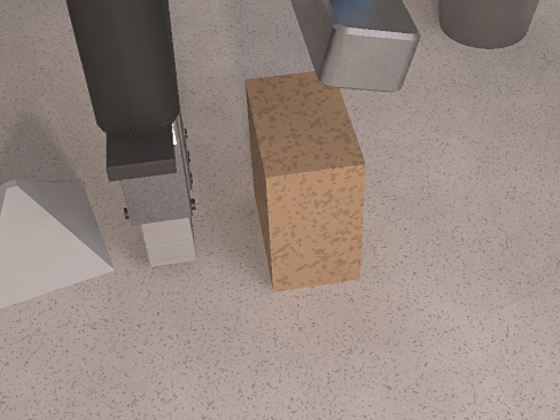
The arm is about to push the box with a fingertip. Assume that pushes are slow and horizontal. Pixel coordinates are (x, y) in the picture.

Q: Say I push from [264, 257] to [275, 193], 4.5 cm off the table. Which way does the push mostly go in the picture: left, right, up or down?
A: up

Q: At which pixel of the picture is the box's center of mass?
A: [303, 180]

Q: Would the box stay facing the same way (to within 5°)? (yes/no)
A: no
